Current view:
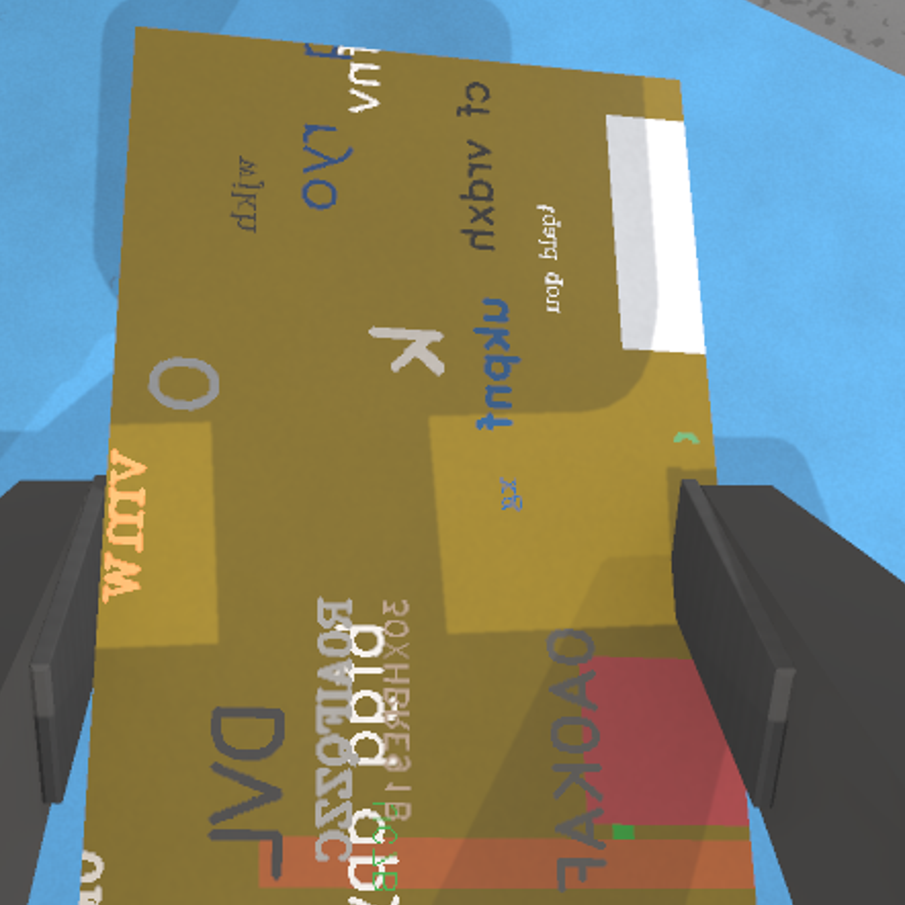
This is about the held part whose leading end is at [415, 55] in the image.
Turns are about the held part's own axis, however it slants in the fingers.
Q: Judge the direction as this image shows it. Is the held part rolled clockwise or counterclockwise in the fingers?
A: Clockwise
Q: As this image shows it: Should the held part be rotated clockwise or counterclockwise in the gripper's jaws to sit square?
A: Counterclockwise
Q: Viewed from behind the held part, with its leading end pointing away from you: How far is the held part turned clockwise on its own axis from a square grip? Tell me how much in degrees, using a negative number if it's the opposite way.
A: +9
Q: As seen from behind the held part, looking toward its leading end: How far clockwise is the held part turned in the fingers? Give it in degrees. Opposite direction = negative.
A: +9
